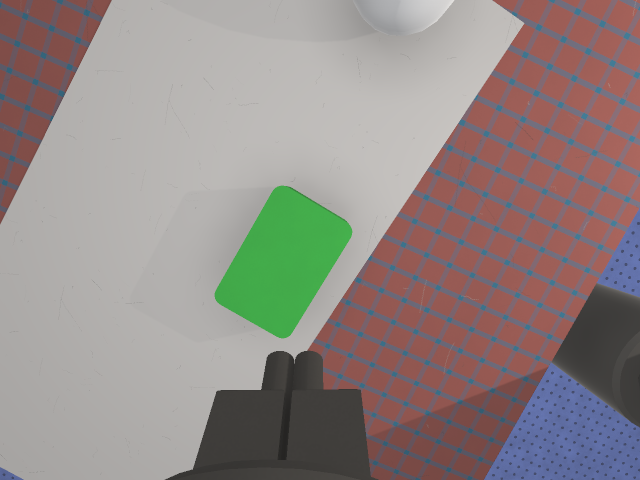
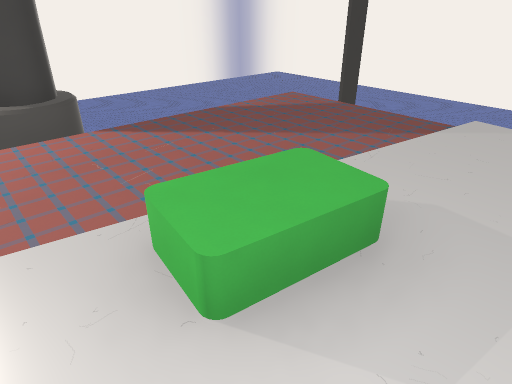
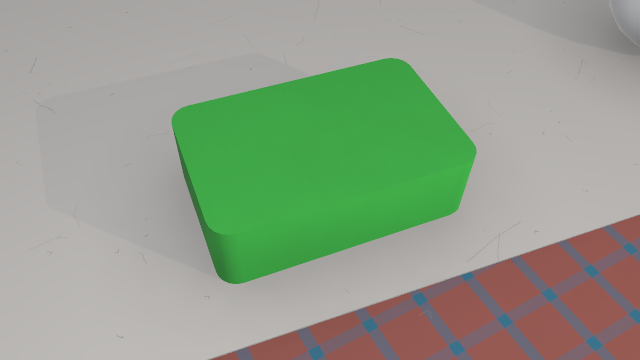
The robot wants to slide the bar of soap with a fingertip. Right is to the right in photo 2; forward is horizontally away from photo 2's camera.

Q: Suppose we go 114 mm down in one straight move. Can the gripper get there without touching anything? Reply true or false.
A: false
